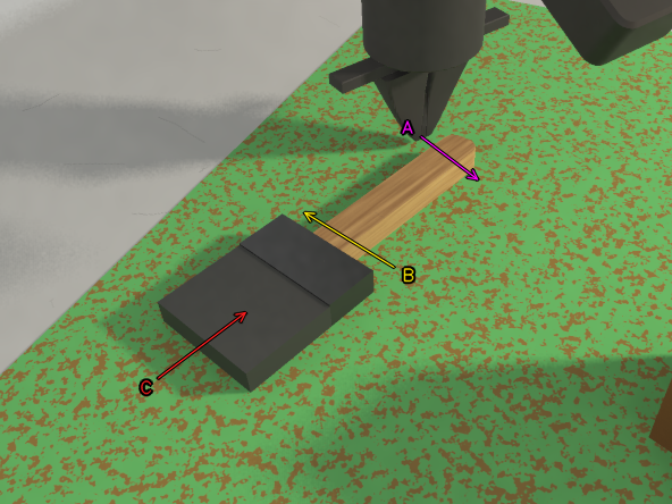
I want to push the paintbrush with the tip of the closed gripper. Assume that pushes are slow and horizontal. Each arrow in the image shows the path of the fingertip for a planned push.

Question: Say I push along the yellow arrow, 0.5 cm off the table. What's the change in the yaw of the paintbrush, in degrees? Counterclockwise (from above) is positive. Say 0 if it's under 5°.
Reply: 31
